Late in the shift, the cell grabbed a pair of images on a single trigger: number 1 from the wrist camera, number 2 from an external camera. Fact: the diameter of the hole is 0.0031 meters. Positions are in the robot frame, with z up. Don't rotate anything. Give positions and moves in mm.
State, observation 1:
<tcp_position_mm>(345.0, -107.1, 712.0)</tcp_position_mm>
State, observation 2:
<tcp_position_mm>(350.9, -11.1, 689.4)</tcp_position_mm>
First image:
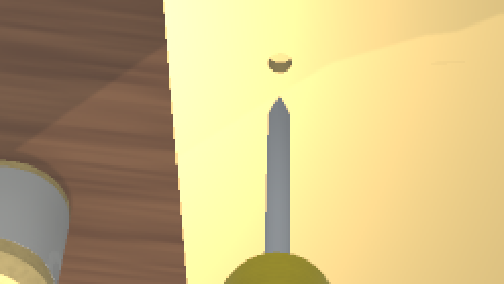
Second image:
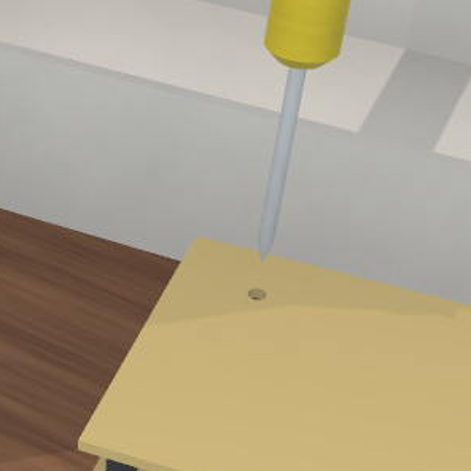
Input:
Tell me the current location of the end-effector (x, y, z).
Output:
(350.9, -11.1, 689.4)
